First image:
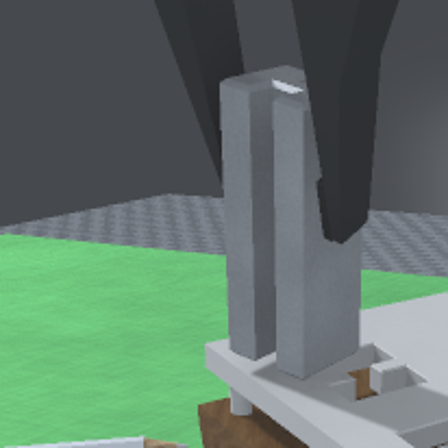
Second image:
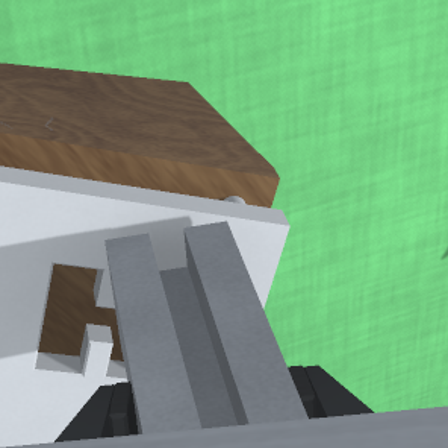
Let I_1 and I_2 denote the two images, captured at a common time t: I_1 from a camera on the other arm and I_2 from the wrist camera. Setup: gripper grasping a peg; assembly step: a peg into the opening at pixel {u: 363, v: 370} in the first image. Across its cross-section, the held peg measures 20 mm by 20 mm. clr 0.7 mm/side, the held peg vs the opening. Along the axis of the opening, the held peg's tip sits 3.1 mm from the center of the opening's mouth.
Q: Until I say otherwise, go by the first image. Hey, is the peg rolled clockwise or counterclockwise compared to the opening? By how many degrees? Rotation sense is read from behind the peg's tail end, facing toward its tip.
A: 19° counterclockwise
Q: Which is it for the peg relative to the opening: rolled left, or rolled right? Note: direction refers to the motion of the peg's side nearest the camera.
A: Right
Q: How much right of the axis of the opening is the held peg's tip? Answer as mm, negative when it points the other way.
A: -15.0
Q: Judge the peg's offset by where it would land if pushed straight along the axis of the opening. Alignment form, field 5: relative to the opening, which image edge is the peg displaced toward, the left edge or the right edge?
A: Left edge
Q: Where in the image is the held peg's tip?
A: (295, 354)
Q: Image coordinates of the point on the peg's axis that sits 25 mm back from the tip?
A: (295, 248)
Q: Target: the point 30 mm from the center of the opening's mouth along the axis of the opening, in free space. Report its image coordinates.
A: (367, 246)
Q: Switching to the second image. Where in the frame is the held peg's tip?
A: (171, 281)
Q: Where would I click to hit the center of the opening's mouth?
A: (104, 326)
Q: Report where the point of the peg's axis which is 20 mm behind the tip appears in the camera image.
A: (189, 346)
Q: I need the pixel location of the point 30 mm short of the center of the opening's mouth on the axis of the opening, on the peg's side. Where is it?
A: (123, 431)
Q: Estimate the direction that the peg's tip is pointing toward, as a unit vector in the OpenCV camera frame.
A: [-0.15, -0.59, 0.79]
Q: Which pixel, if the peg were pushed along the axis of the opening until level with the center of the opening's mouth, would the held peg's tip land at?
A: (168, 272)
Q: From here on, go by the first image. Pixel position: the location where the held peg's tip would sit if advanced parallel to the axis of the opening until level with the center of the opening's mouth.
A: (295, 366)
